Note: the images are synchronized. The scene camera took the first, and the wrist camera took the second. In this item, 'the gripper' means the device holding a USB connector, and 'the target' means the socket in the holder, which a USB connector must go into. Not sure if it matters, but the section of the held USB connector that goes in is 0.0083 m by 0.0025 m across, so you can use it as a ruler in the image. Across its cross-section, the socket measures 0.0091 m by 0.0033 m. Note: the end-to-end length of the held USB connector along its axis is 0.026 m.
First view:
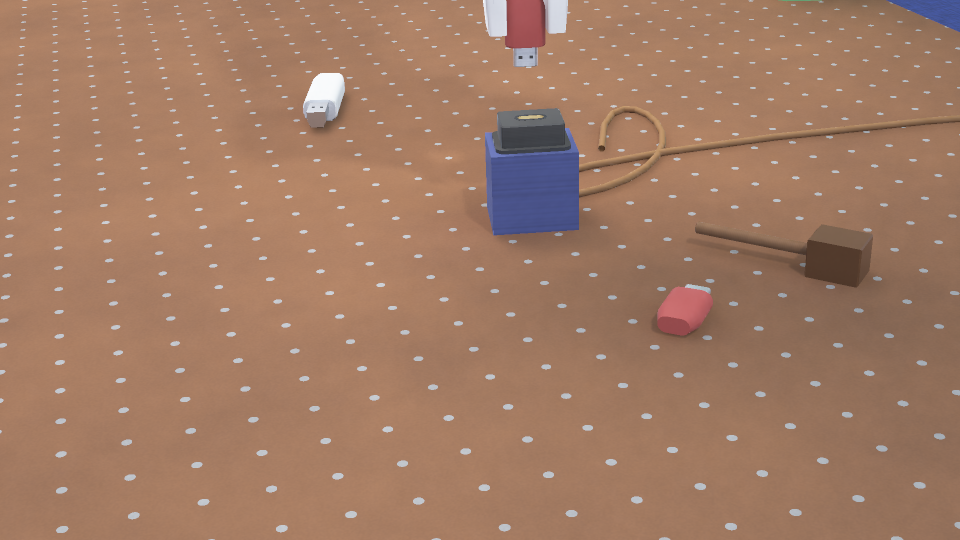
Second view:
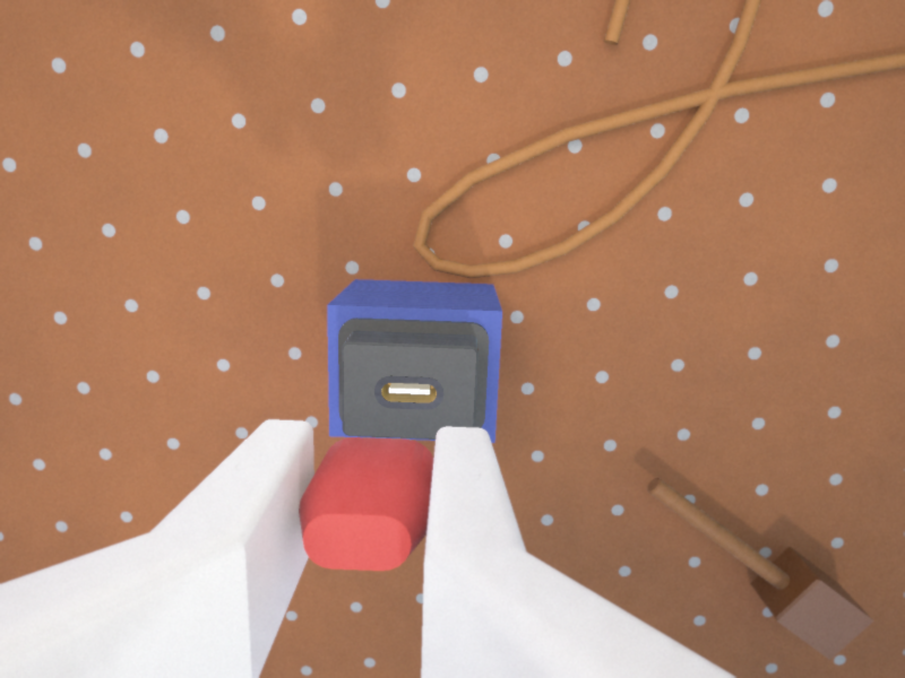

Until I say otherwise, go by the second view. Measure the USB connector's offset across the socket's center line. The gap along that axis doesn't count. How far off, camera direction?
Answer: 1.4 mm too far from the camera.
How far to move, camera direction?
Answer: 1.4 mm toward the camera.
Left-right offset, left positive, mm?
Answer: 1.3 mm
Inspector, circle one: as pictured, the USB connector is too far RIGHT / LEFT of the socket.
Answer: Left
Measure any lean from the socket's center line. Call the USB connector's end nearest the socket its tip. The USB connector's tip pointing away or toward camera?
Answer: away
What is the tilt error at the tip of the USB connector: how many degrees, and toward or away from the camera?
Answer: 4° away from the camera
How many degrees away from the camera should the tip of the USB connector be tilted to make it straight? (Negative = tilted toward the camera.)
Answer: -4°
